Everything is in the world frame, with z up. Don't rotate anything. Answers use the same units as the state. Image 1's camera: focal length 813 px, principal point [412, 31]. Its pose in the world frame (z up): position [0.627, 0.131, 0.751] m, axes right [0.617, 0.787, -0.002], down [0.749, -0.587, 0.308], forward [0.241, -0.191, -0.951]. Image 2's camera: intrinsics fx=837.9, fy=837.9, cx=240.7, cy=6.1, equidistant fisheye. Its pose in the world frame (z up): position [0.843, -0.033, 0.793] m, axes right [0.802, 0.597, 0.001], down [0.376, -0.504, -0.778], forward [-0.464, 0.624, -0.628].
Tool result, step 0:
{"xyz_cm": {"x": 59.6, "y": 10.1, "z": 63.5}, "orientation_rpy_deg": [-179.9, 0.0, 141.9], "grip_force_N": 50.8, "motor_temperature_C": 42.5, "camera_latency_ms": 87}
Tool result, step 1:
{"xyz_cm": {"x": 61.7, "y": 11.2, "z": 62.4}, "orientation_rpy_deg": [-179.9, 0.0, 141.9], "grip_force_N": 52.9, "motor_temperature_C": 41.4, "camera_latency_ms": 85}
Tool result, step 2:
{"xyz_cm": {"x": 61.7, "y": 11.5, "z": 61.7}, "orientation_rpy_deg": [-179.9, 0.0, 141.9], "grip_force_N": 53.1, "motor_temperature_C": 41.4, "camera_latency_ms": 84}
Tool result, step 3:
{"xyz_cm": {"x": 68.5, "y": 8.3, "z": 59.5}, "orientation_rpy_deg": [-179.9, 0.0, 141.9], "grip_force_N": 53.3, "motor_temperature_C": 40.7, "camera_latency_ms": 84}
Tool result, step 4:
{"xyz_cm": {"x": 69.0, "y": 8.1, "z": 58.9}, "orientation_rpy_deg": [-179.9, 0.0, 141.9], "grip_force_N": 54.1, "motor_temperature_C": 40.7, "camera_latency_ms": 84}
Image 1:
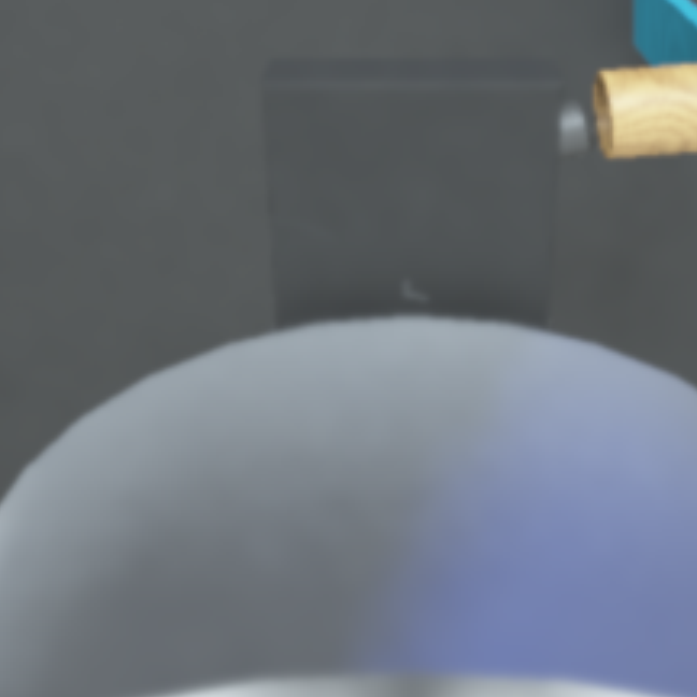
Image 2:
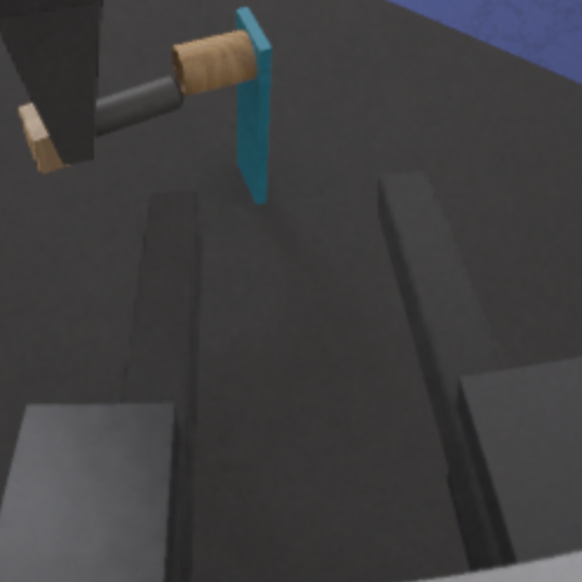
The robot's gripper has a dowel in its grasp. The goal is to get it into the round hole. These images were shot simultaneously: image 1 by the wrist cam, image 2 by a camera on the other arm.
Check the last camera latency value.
84 ms
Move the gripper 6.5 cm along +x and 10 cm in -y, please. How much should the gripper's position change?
{"x": 6.5, "y": -10.0, "z": 0.0}
